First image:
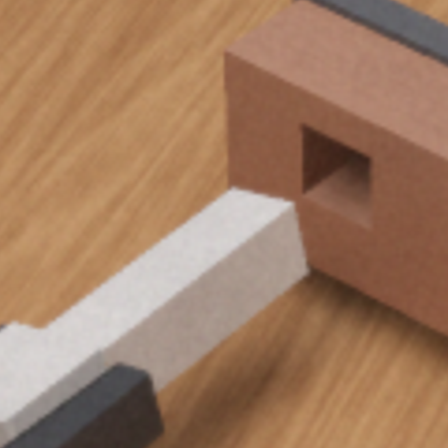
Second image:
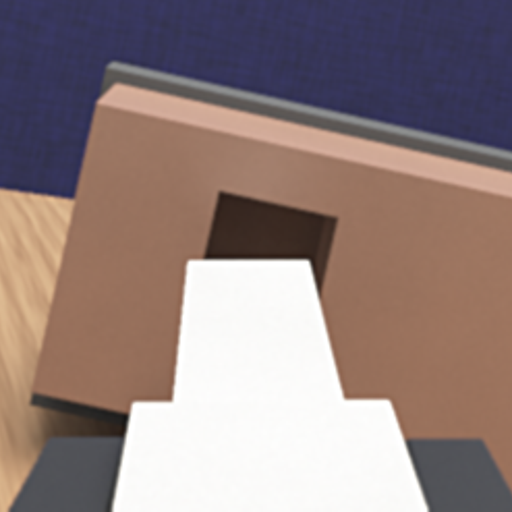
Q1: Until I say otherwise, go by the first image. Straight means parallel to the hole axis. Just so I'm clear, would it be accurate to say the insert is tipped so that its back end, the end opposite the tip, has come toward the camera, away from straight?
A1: Yes

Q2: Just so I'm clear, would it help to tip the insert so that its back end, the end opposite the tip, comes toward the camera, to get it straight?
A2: No

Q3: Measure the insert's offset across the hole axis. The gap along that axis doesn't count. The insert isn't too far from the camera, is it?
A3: Yes, it is.

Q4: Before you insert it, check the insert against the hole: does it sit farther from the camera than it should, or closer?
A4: Farther

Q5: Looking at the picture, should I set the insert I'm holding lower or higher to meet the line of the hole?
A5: higher

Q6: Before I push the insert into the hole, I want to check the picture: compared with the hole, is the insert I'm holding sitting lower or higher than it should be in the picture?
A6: lower

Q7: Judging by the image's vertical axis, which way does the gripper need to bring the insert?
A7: Up

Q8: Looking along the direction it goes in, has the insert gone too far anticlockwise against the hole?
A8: Yes

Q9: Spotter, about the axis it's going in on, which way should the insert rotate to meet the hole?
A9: Clockwise
